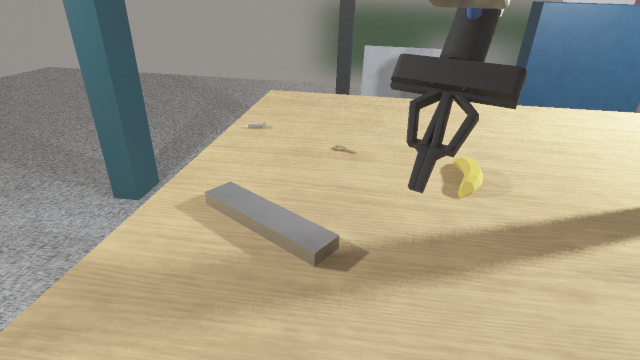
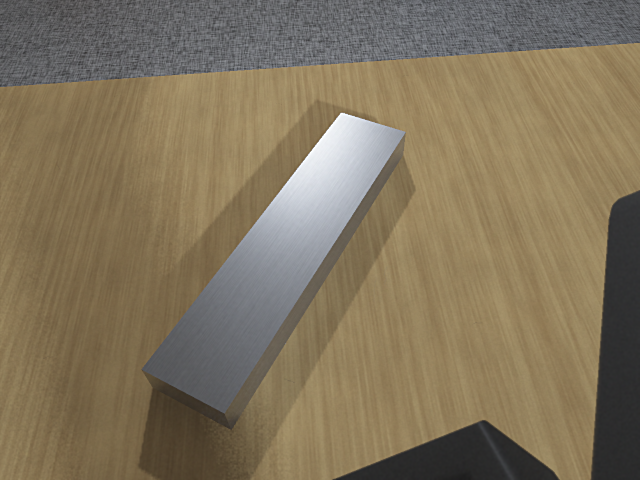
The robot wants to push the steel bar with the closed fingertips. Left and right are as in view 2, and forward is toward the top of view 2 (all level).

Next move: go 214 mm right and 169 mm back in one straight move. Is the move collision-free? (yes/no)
yes
